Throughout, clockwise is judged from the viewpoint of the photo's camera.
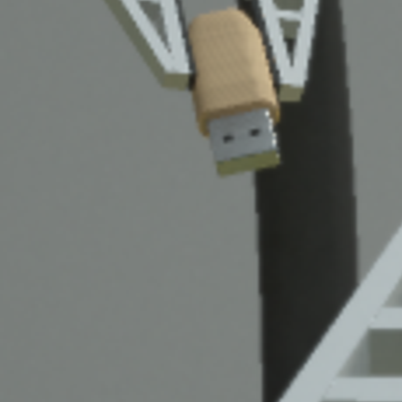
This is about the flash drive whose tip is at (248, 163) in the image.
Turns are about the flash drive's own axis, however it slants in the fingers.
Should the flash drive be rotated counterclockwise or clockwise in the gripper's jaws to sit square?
clockwise
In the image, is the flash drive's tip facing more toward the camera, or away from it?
toward
